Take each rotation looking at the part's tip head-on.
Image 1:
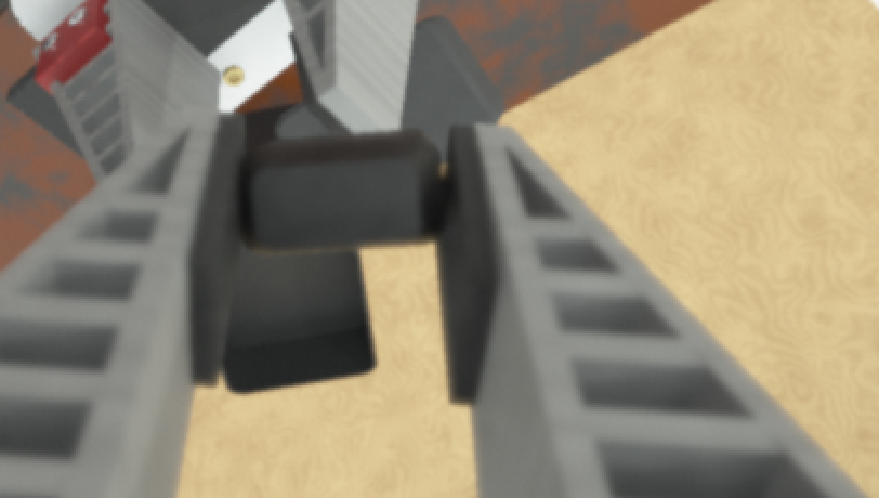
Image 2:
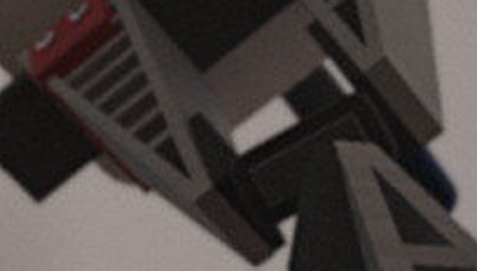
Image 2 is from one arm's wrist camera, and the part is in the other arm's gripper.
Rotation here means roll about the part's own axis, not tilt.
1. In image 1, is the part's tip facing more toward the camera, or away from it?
Away
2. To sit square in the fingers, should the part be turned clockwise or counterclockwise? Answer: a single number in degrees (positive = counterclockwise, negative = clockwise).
8
